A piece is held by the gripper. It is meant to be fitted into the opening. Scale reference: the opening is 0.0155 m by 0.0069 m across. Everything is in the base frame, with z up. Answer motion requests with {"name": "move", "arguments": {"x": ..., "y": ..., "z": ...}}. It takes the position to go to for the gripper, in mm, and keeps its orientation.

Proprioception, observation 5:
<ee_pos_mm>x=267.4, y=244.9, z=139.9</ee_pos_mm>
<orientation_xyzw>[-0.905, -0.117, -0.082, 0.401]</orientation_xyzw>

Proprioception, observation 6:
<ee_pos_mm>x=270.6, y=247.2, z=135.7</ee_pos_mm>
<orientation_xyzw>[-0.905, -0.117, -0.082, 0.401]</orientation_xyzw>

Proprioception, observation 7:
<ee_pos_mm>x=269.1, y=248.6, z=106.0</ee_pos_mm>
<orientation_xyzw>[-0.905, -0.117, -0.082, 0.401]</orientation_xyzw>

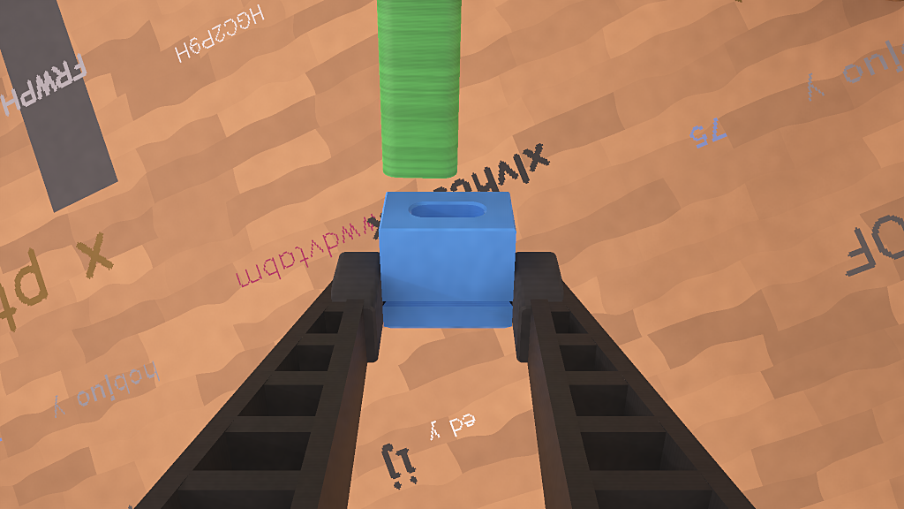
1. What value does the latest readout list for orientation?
[-0.905, -0.117, -0.082, 0.401]
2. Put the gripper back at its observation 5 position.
{"name": "move", "arguments": {"x": 267.4, "y": 244.9, "z": 139.9}}
